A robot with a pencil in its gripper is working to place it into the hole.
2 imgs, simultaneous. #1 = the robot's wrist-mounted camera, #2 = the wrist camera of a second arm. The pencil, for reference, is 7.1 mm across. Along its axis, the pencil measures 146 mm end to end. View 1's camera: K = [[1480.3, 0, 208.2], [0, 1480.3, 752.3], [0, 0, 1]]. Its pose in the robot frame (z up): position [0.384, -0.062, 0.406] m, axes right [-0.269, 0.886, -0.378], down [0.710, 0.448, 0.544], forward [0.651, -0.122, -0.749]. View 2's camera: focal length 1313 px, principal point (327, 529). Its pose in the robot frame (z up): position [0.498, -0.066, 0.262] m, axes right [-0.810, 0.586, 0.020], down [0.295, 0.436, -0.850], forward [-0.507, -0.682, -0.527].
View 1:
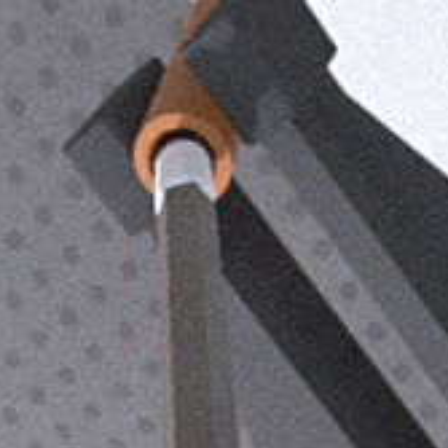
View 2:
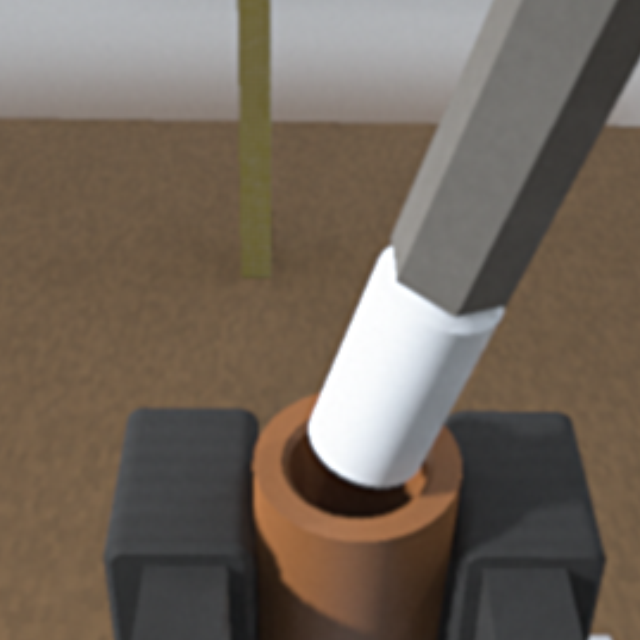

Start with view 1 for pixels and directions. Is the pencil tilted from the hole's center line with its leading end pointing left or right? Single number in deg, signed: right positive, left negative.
-8
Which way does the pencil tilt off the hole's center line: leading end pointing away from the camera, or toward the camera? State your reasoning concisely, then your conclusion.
Leading end at (183, 166)
50 mm back along its center line: (194, 338)
If it were straight, that would be at (94, 405)
The difference has a component of 88.6 px toward the camera
At about 7.7 px/mm, that's 88.6 / 7.7 = 11.5 mm
Its tail end leans asin(11.5 / 50) = 13° that way, so its leading end points away from the camera
Final answer: away
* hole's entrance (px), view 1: (182, 161)
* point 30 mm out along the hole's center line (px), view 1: (133, 293)
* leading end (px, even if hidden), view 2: (361, 451)
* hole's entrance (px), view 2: (357, 461)
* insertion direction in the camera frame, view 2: [-0.02, 0.64, 0.77]
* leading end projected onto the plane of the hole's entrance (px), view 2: (361, 463)
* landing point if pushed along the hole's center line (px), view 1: (184, 162)
